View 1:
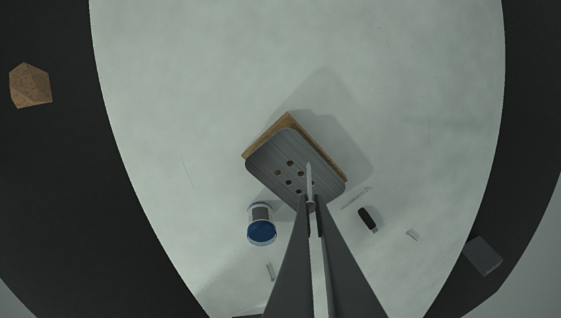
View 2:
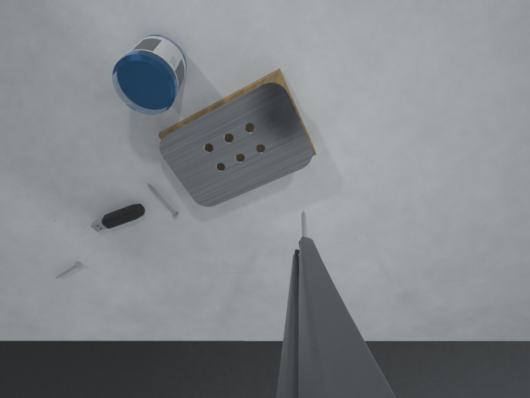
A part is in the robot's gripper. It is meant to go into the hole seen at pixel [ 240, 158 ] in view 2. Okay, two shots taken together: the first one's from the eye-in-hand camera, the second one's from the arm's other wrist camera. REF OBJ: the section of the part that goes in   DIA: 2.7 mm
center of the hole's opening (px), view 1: (300, 174)
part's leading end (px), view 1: (308, 161)
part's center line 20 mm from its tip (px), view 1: (309, 182)
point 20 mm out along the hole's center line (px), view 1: (302, 188)
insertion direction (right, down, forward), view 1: [0.03, -0.52, 0.85]
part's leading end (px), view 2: (303, 211)
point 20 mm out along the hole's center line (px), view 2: (236, 171)
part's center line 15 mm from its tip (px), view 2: (304, 226)
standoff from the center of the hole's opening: 42.0 mm
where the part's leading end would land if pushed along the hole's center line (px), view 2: (297, 175)
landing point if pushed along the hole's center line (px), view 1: (304, 133)

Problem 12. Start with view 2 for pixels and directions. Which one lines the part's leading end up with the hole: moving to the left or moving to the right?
left

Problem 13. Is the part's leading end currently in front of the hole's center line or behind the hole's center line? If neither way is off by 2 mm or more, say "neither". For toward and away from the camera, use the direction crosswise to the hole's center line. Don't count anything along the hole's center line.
behind

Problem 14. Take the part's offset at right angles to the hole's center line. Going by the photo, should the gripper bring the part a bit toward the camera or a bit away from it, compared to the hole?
A bit toward the camera, 10.9 mm.

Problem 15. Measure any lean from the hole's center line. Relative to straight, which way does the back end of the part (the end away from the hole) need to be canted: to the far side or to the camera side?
Far side

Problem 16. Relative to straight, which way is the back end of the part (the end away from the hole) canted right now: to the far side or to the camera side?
Camera side

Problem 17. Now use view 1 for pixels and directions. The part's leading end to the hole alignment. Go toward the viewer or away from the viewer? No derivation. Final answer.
away
